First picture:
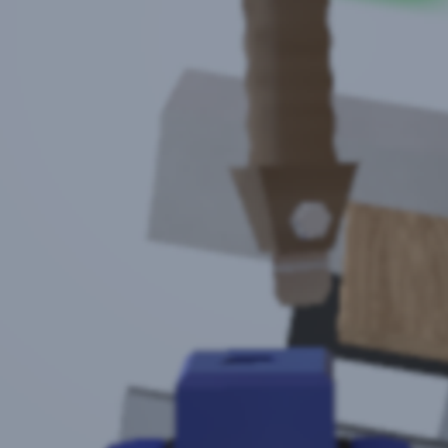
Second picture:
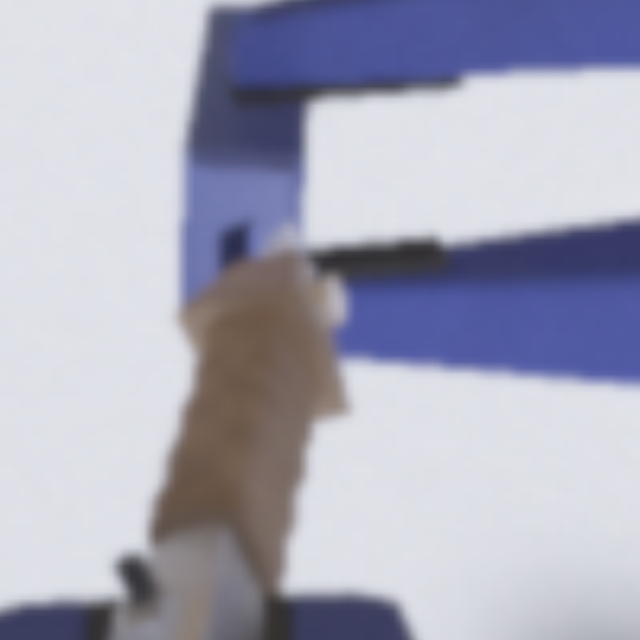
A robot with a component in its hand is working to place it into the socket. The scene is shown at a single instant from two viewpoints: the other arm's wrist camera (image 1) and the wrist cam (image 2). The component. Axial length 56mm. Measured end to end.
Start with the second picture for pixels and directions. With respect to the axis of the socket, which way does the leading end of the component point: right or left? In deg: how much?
6° right
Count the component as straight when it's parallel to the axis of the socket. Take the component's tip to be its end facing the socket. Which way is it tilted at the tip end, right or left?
right
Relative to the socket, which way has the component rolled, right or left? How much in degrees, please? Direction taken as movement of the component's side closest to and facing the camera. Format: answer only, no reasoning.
24° left
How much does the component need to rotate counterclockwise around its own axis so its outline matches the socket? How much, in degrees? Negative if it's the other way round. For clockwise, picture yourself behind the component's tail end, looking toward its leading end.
-24
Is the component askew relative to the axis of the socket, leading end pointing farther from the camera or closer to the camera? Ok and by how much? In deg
2° closer
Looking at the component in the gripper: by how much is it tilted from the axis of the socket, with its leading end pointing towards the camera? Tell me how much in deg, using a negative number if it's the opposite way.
+2
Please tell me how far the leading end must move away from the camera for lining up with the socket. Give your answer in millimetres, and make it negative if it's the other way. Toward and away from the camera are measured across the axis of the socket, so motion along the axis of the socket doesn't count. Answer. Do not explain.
+6
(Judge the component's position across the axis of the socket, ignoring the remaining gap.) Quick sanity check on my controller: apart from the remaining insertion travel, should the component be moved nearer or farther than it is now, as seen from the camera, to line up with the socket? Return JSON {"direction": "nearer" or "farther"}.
{"direction": "farther"}
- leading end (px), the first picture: (298, 304)
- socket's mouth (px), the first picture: (251, 358)
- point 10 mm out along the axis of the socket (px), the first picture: (251, 279)
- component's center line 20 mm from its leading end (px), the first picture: (291, 138)
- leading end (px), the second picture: (292, 248)
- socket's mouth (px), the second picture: (235, 254)
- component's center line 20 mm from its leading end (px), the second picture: (256, 388)
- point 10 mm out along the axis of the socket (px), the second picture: (228, 314)
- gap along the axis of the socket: 8 mm
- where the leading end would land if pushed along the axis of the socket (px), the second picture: (294, 201)
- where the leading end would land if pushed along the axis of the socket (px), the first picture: (299, 372)
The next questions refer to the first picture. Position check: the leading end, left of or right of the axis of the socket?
right
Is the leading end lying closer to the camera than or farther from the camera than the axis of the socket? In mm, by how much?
6 mm closer
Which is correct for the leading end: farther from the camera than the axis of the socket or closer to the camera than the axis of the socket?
closer
